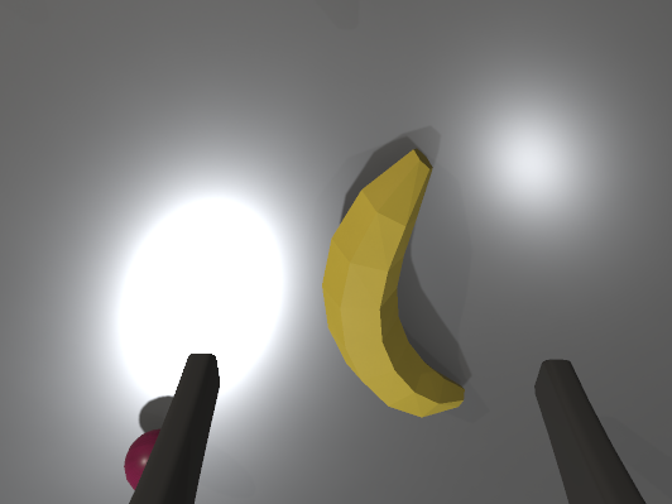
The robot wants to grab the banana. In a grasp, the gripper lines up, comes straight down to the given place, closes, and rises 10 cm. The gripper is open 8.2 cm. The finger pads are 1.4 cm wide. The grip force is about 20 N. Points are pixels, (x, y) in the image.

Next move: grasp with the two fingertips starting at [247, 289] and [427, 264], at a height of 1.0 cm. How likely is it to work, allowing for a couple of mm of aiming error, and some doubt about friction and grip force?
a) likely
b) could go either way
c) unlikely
a
